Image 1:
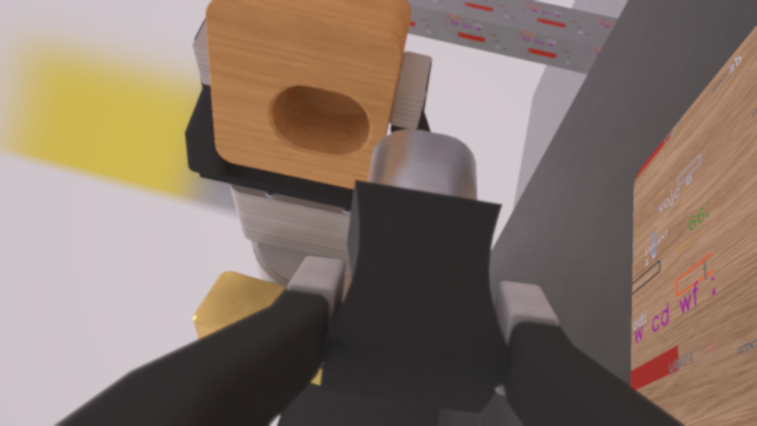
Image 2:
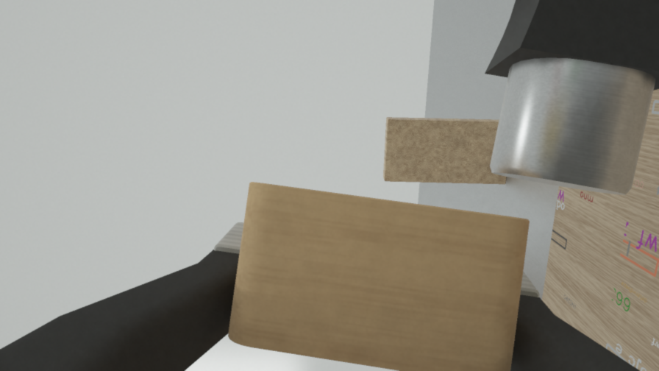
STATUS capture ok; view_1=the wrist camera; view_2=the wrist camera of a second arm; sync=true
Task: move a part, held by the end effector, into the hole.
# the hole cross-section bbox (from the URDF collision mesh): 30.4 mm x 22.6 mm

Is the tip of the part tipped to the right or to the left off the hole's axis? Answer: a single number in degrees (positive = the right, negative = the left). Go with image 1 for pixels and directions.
-3

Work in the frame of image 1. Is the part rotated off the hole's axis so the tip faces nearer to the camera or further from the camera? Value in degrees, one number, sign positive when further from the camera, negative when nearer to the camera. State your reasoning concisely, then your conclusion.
Tip at x=423, y=160
50 mm back along its center line: x=414, y=308
If it were straight, that would be at x=407, y=296
The difference has a component of 10.8 px further from the camera
At about 2.87 px/mm, that's 10.8 / 2.87 = 3.8 mm
Its tail end leans asin(3.8 / 50) = 4° that way, so its tip points nearer to the camera
Answer: -4

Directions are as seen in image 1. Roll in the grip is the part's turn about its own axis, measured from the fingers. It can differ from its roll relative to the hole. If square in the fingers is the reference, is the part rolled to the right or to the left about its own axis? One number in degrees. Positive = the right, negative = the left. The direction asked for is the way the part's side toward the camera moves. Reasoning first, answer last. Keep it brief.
Across its tip, its midline runs from x=375, y=152 to x=471, y=168
Square in the fingers, that would run from x=375, y=155 to x=472, y=165
So it's rolled about 5° to the right
Answer: 5

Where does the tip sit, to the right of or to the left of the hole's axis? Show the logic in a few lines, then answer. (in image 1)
Tip at x=423, y=160, hole at x=320, y=123
Gap along the axis ≈ 9.5 mm
Pushed straight in, it lands at x=426, y=142
Its miss has a component of 107.1 px to the right
Scale that way ≈ 3.3 px/mm
Offset = 107.1 / 3.3 = 32.5 mm
Answer: right

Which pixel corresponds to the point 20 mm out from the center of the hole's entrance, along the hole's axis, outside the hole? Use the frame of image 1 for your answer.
x=304, y=163

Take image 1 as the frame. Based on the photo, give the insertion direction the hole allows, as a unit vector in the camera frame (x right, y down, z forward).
[0.13, -0.68, 0.72]

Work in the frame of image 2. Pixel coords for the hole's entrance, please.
x=410, y=205

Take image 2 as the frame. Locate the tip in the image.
x=555, y=183

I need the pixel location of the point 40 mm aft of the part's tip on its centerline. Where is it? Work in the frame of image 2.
x=592, y=8

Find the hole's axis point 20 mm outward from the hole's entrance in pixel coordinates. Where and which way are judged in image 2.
x=421, y=119

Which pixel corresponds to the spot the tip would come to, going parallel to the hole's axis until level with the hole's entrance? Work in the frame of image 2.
x=550, y=224

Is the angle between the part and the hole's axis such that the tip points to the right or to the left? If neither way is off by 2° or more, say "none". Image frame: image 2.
left
